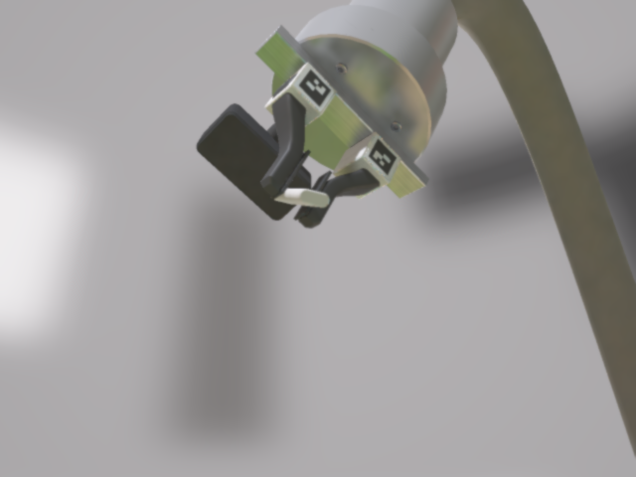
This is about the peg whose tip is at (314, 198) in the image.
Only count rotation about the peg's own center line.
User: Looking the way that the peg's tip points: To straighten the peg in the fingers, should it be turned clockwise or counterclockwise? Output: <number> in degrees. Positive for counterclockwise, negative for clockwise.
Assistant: 29
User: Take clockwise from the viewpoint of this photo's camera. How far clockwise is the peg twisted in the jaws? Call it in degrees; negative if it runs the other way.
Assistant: -29
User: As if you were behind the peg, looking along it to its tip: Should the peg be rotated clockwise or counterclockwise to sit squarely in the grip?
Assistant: Counterclockwise
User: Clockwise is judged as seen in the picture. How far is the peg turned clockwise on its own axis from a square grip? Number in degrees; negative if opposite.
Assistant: -29
